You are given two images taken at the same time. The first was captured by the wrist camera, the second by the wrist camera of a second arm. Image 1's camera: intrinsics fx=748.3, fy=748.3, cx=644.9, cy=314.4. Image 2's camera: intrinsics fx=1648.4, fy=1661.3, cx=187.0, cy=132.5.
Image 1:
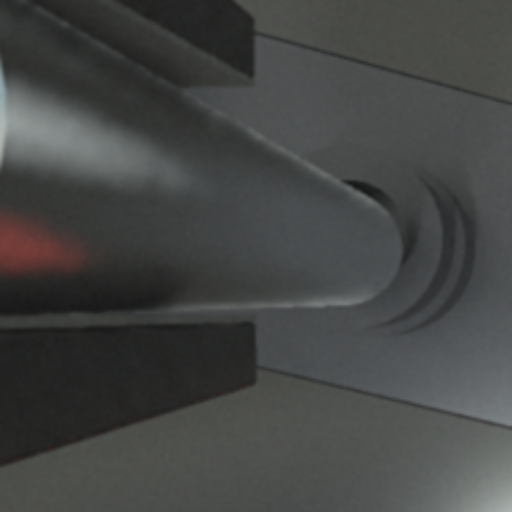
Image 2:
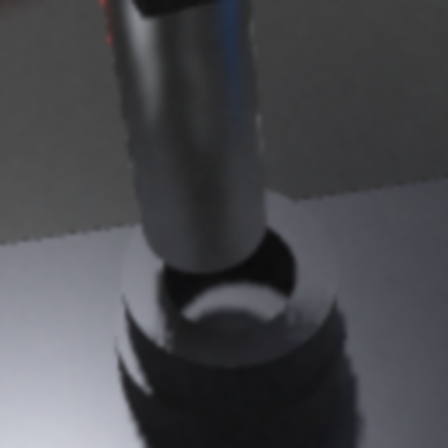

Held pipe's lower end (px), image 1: (343, 248)
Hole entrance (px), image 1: (348, 237)
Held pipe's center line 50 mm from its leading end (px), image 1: (210, 215)
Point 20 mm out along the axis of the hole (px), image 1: (307, 224)
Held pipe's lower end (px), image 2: (204, 219)
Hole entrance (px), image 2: (229, 271)
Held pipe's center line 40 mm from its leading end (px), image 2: (181, 40)
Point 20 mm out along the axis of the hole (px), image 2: (228, 193)
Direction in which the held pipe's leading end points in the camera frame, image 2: [0.08, 0.62, 0.78]
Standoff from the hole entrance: 11.5 mm
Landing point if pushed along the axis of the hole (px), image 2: (205, 263)
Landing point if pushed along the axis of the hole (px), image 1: (363, 253)
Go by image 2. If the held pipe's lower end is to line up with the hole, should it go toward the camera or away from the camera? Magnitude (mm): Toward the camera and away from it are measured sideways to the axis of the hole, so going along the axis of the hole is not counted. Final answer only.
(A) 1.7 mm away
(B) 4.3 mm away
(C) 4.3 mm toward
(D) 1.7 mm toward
D
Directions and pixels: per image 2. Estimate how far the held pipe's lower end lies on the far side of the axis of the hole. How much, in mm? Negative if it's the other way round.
1.7
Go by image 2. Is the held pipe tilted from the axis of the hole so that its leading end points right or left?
Right
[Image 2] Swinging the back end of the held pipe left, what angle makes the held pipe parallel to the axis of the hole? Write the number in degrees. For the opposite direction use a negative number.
-3
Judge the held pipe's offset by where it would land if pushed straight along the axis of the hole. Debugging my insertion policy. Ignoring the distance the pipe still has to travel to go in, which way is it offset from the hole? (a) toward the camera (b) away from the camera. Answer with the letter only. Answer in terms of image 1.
a
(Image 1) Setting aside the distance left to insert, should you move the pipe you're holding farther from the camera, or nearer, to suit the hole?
Farther
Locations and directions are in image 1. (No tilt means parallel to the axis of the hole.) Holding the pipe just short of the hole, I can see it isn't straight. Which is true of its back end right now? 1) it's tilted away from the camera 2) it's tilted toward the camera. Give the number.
2
